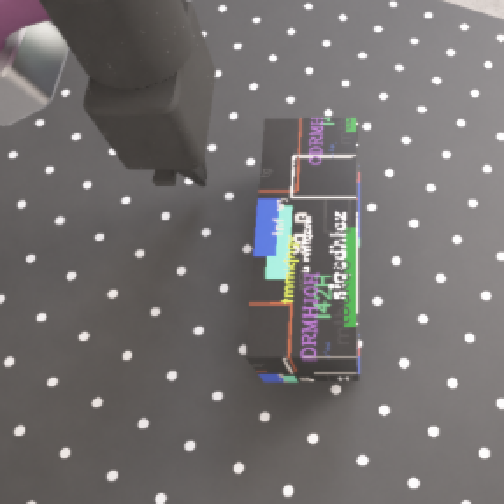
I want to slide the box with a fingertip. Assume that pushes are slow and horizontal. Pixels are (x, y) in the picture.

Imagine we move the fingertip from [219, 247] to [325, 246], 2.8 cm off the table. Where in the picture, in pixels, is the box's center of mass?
[311, 247]

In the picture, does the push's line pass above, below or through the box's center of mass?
Through it

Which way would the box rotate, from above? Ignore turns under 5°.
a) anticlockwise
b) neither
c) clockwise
b
